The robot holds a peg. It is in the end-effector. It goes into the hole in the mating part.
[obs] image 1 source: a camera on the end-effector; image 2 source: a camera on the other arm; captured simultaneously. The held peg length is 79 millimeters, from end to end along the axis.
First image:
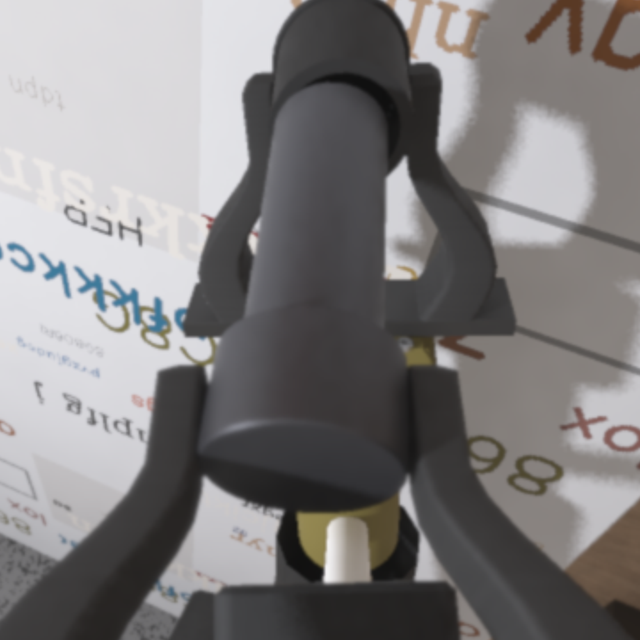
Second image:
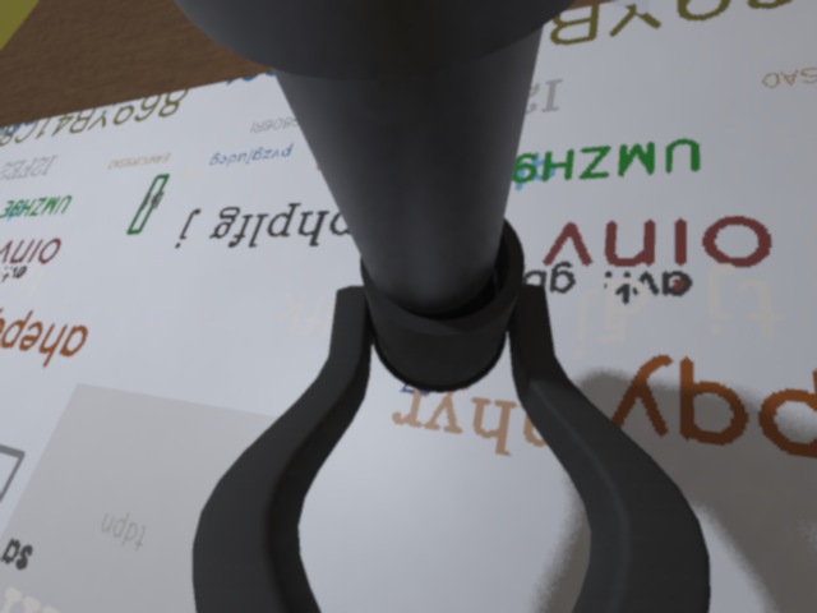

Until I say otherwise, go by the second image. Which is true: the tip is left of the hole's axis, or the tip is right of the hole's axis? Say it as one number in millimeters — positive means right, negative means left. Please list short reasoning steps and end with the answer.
Tip at (430, 251), hole at (441, 258)
Gap along the axis ≈ 1.9 mm
Pushed straight in, it lands at (430, 256)
Its miss has a component of 11.4 px left
Scale that way ≈ 5.34 px/mm
Offset = 11.4 / 5.34 = 2.1 mm
So: -2.1

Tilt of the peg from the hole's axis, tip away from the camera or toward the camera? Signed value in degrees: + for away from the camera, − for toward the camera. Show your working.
If it were straight, the peg would be seen about 32° from end-on
It's seen about 24° from end-on
Its rear end leans 32 - 24 = 8° toward the camera, so its tip points away from the camera
So: +8

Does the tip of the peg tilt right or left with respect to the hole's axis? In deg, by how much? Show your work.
Tip at (430, 251)
30 mm back along its center line: (418, 154)
If it were straight, that would be at (430, 126)
The difference has a component of 11.5 px left
At about 7.93 px/mm, that's 11.5 / 7.93 = 1.5 mm
Its rear end leans asin(1.5 / 30) = 3° that way, so its tip points right
So: right, 3°

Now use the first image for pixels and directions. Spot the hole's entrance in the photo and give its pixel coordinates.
(340, 131)

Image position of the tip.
(330, 135)

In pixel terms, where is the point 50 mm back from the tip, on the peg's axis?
(314, 320)

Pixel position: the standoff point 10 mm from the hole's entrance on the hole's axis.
(340, 156)

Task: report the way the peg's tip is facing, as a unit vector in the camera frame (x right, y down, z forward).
[0.11, -0.84, 0.53]

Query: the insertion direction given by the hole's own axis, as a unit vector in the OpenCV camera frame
[0.07, -0.76, 0.65]

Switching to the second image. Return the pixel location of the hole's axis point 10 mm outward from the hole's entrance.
(443, 228)

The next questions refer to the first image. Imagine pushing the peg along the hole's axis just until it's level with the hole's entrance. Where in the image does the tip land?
(330, 130)

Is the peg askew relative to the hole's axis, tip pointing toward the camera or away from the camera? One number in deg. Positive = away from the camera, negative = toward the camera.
-8

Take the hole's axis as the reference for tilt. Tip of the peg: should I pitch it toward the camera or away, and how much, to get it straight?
Away, 8°
